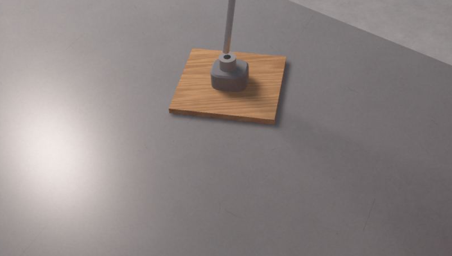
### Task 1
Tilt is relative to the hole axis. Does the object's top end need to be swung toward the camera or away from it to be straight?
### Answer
The top end needs to be swung away from the camera.

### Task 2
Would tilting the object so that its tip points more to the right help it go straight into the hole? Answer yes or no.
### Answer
yes

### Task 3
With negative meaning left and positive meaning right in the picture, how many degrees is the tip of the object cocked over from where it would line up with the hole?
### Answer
-7°

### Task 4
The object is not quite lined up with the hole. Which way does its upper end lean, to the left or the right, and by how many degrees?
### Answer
To the right, 7°
